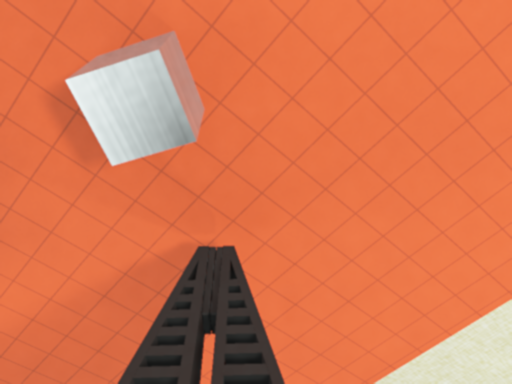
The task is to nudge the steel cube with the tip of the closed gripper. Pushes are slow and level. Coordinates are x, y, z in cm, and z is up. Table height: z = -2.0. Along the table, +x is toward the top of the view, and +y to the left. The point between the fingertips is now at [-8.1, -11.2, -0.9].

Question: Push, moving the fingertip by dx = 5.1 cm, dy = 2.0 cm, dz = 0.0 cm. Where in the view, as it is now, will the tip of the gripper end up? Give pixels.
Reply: [144, 129]

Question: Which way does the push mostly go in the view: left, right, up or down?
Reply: up

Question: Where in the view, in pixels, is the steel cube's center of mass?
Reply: [144, 96]

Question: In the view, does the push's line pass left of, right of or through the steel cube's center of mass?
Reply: Left of it

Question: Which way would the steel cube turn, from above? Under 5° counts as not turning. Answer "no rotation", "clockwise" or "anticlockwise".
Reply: clockwise
